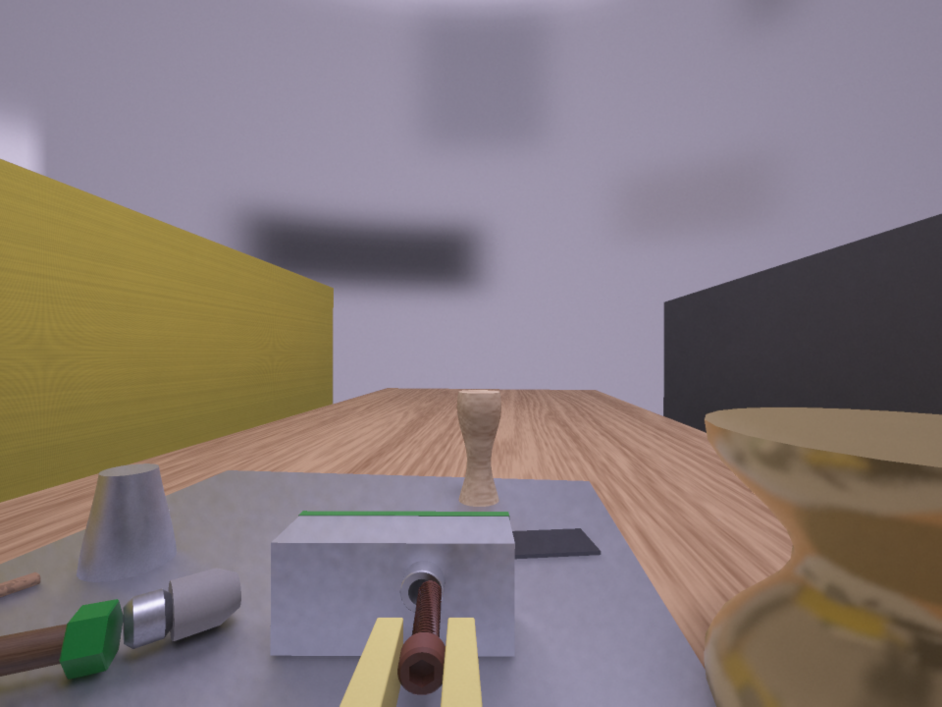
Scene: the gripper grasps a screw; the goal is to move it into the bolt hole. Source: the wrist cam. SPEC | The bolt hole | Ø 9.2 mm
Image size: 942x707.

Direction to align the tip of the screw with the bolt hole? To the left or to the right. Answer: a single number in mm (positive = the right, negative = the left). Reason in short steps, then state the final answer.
Tip at (430, 591), bolt hole at (421, 592)
Gap along the axis ≈ 1.6 mm
Pushed straight in, it lands at (430, 589)
Its miss has a component of 8.0 px to the right
Scale that way ≈ 2.96 px/mm
Offset = 8.0 / 2.96 = 2.7 mm
Final answer: -2.7
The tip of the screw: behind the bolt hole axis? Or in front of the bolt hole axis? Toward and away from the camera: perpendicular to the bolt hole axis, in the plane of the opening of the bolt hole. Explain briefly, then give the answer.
Tip at (430, 591), bolt hole at (421, 592)
Gap along the axis ≈ 1.6 mm
Pushed straight in, it lands at (430, 589)
Its miss has a component of 4.8 px toward the viewer
Scale that way ≈ 2.96 px/mm
Offset = 4.8 / 2.96 = 1.6 mm
Final answer: in front
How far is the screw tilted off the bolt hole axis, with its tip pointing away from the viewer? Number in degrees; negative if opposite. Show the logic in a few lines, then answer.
If it were straight, the screw would be seen about 29° from end-on
It's seen about 29° from end-on
Its tail end leans 29 - 29 = 0°
Final answer: 0
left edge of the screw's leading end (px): (418, 590)
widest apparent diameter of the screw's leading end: 23 px
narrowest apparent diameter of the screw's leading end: 22 px
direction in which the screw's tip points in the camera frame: [-0.04, -0.01, 1.00]
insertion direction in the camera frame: [0.00, 0.00, 1.00]
